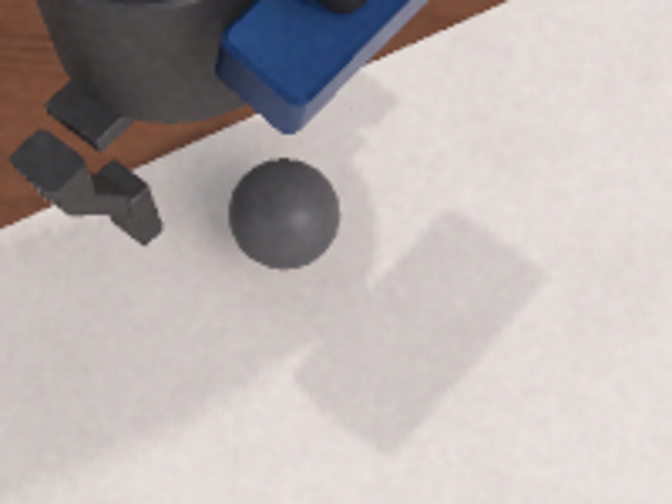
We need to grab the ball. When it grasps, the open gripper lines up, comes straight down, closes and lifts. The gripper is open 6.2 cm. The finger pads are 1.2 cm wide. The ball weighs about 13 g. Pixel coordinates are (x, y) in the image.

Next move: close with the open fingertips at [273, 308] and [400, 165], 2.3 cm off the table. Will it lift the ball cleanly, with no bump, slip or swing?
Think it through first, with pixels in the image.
Way in: clear.
The fingers overlap it by 0.4 cm from their tips.
They only catch its edge, so the first finger pushes it aside.
Answer: No.
